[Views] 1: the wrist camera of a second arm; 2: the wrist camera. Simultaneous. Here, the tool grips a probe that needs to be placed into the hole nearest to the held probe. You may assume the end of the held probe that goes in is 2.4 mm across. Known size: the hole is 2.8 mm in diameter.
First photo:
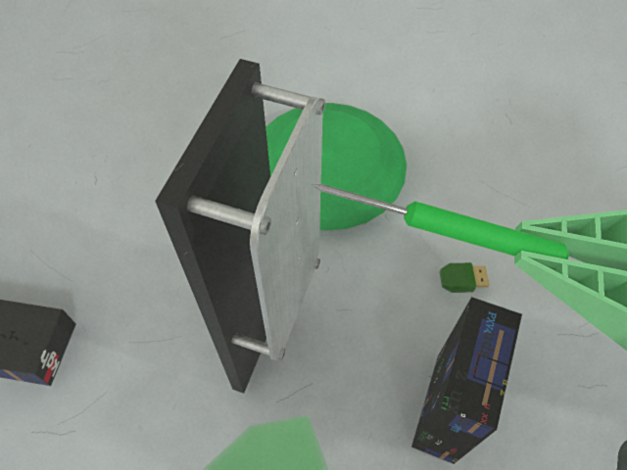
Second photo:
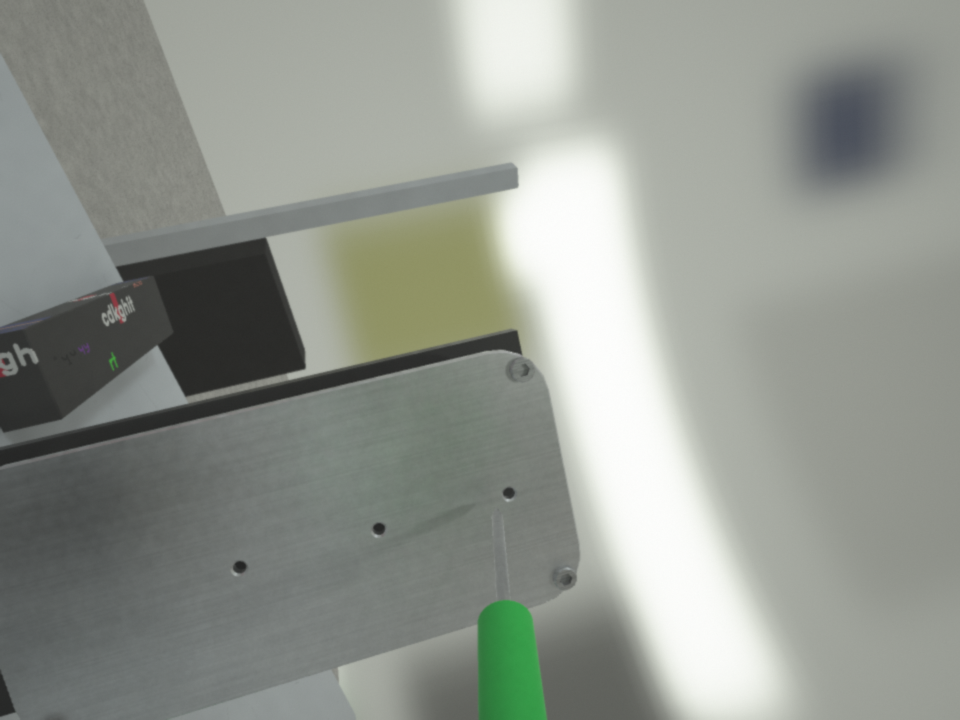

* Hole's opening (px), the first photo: (295, 172)
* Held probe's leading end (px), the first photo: (311, 184)
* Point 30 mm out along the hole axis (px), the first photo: (381, 197)
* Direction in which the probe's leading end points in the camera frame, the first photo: [-0.96, -0.27, -0.07]
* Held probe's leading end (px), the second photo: (496, 508)
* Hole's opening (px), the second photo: (509, 493)
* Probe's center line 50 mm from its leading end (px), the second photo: (510, 696)
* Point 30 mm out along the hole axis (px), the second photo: (546, 548)
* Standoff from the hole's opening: 5.7 mm
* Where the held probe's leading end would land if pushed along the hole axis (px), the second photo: (491, 499)
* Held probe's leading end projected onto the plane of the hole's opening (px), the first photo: (295, 180)
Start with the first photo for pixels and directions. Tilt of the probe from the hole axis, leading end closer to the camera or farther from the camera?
Closer
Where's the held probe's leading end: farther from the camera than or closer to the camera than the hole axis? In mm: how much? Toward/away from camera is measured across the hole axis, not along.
Farther, 3.6 mm
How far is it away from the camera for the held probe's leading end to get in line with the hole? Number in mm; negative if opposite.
-3.6
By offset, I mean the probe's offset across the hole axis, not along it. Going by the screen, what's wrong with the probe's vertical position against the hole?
It's low
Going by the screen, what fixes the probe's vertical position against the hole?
Bring it higher
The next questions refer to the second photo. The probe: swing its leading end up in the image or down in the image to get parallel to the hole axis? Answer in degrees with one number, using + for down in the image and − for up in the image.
10
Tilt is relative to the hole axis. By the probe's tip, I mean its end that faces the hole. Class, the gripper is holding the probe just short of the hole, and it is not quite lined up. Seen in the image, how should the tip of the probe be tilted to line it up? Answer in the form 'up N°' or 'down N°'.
down 10°
